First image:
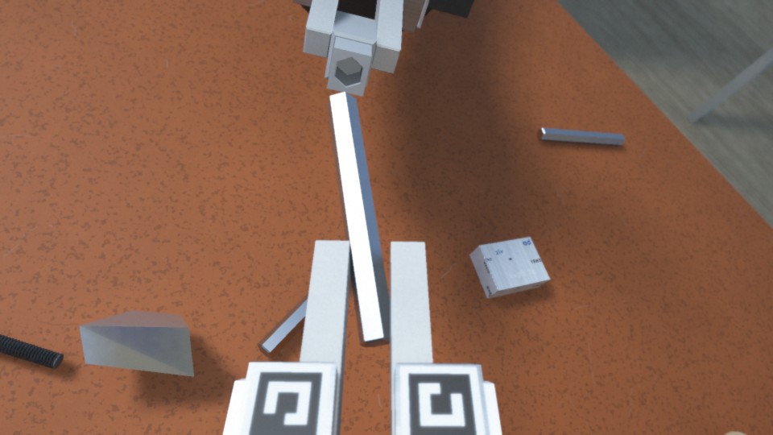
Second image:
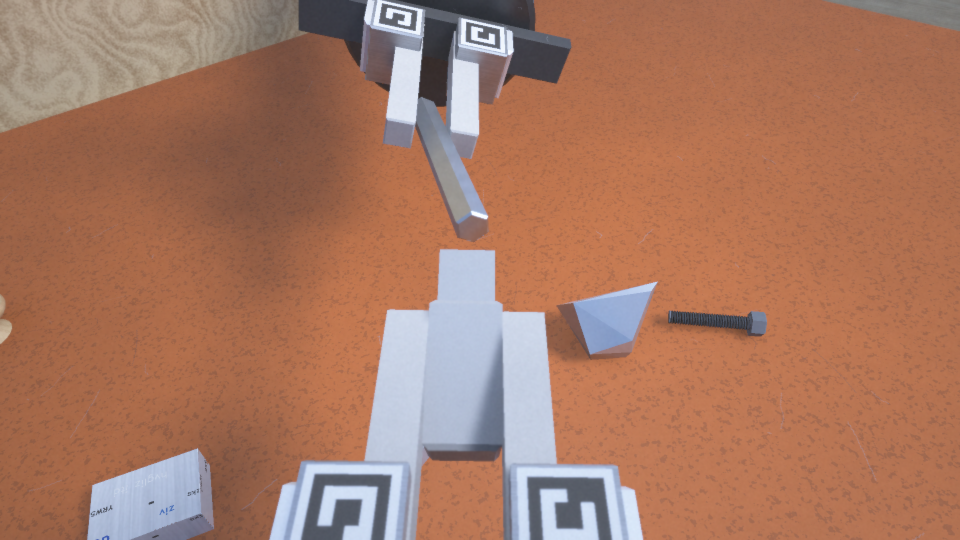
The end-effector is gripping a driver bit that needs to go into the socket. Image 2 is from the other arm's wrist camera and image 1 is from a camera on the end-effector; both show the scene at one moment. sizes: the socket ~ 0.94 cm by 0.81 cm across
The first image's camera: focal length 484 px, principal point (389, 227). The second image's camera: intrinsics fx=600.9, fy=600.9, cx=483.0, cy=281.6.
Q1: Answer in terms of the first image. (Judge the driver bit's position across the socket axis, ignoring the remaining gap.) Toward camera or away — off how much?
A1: 4.8 mm away from the camera.
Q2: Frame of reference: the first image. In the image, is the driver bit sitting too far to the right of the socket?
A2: No
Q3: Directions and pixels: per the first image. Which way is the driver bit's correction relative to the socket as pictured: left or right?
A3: Right
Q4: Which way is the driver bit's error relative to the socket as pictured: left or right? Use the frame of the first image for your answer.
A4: Left
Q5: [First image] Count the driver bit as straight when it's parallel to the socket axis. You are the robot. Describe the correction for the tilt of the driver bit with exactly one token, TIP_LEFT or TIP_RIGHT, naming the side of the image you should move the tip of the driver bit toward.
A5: TIP_RIGHT
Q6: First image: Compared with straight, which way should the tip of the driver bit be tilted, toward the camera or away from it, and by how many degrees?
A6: Away from the camera, 28.6°
